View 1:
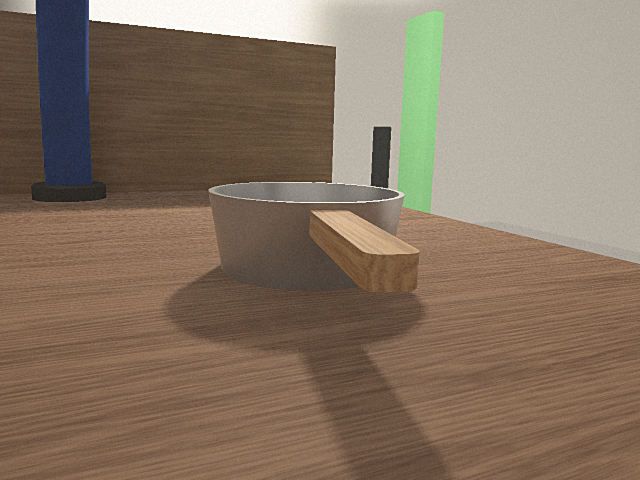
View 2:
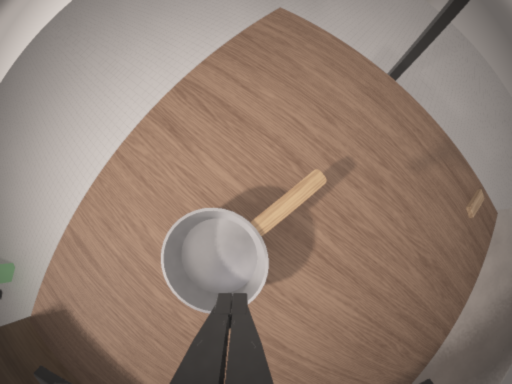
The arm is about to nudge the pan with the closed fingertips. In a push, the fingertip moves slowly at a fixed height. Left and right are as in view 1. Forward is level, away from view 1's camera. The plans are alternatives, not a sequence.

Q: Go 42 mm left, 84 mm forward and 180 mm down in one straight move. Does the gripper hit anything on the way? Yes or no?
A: Yes

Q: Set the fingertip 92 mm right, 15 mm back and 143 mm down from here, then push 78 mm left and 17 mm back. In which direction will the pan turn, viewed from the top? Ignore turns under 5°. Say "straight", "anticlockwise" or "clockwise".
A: clockwise

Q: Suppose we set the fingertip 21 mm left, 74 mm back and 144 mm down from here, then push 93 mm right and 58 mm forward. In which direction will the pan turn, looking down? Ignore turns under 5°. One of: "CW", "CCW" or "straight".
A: CCW

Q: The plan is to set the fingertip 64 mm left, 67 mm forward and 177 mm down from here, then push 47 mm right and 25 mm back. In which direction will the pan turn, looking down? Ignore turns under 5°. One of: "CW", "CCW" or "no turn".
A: no turn

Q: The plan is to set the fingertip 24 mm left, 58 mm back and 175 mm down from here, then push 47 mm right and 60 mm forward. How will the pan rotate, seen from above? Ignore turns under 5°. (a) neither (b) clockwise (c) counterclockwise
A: c

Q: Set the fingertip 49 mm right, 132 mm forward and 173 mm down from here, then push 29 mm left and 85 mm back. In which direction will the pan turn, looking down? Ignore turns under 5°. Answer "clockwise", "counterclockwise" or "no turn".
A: no turn

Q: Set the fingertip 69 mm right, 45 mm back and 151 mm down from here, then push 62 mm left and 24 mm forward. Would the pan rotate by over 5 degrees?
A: Yes.

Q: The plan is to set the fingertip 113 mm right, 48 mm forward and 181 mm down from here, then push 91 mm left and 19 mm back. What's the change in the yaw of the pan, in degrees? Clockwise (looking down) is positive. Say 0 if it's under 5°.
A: 0

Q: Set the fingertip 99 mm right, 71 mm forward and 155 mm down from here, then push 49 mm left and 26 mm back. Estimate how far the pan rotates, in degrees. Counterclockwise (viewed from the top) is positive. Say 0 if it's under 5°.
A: 0
